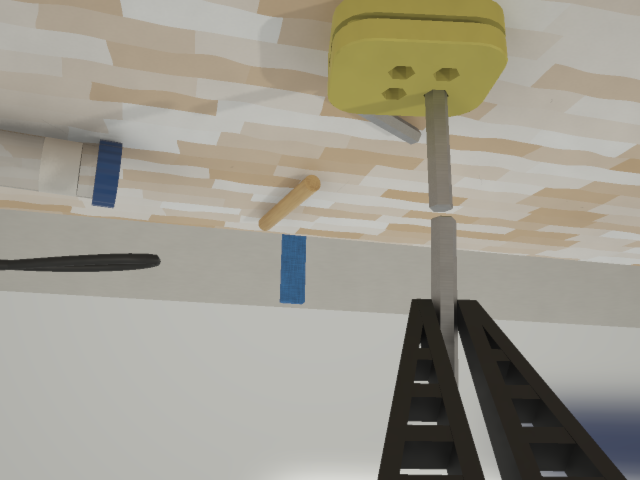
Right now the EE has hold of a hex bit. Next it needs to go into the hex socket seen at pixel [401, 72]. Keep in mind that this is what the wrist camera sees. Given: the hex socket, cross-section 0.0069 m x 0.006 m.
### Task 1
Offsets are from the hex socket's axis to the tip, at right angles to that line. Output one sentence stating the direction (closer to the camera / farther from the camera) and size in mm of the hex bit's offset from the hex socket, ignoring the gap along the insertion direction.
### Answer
The hex bit is 5.6 mm farther from the camera.
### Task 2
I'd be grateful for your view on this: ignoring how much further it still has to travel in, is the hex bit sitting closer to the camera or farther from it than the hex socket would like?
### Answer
farther
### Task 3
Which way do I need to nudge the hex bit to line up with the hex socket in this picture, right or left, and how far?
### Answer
Left, 8.7 mm
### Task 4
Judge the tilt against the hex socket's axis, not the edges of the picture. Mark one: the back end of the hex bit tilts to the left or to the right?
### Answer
left
